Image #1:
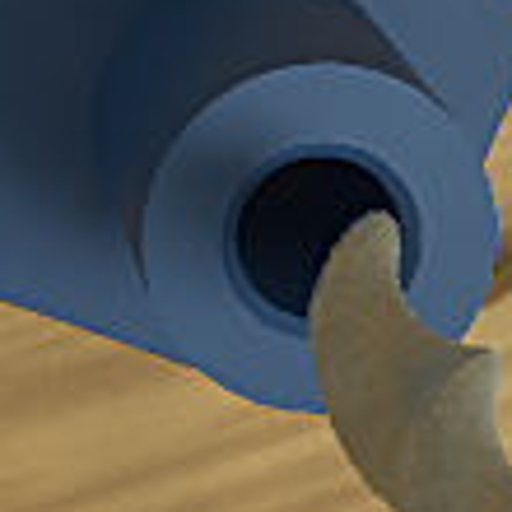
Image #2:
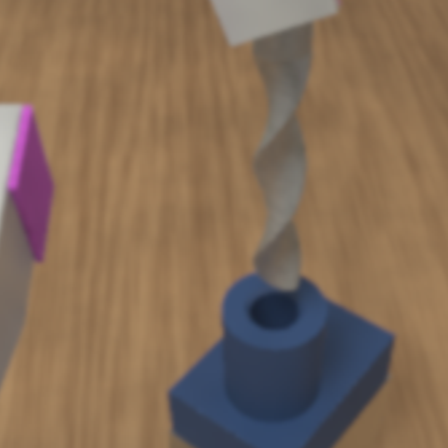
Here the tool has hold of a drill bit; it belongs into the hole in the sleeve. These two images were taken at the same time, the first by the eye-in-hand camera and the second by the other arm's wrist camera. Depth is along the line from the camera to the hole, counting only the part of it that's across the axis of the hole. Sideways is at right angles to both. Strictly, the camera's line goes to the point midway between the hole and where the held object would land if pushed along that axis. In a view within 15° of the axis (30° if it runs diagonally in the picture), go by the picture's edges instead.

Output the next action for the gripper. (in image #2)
It's lined up and straight, so push it straight in.
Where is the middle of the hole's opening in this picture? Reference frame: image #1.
(322, 243)
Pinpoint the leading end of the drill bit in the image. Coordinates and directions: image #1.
(353, 288)
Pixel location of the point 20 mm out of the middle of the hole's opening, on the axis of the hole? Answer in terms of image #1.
(372, 327)
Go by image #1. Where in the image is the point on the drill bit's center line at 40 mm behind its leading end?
(473, 489)
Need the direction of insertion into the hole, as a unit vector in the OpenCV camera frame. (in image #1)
[-0.28, -0.48, 0.83]
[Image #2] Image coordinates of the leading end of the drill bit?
(276, 277)
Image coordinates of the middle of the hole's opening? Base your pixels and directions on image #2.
(274, 307)
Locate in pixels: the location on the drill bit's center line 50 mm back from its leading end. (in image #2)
(280, 122)
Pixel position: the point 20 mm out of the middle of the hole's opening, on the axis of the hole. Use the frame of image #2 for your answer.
(275, 255)
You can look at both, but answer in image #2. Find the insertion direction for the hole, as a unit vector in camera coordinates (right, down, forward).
[0.00, 0.75, 0.67]
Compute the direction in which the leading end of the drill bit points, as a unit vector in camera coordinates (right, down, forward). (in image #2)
[0.00, 0.75, 0.67]
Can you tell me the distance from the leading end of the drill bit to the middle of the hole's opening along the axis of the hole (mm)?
12.0 mm
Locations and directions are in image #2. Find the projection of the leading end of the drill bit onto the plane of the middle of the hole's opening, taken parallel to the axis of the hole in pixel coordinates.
(275, 308)
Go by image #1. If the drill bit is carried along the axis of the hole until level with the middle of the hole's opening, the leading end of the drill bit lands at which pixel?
(324, 239)
